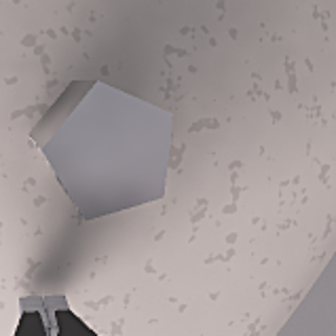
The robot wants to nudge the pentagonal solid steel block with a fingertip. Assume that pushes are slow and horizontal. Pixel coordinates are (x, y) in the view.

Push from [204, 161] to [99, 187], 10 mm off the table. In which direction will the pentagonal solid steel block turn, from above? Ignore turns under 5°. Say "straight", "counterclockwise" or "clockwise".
clockwise
